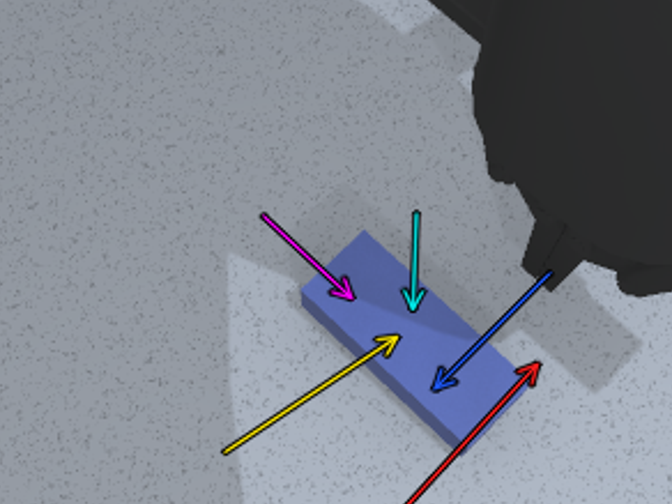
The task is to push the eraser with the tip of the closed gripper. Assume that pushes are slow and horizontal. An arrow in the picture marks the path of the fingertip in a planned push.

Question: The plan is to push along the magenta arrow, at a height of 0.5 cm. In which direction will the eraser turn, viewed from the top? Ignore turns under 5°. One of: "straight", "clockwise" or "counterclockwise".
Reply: straight
